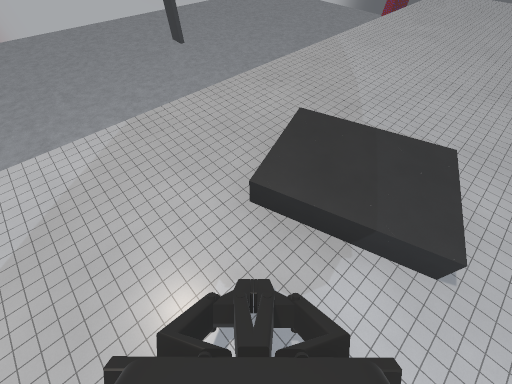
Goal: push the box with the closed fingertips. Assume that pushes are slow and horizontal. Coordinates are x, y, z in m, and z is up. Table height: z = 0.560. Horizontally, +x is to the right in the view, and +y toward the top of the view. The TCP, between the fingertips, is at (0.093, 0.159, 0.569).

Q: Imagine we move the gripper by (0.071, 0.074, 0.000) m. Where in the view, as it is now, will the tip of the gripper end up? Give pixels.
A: (338, 195)

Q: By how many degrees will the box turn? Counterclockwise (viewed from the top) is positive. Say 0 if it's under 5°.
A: 0
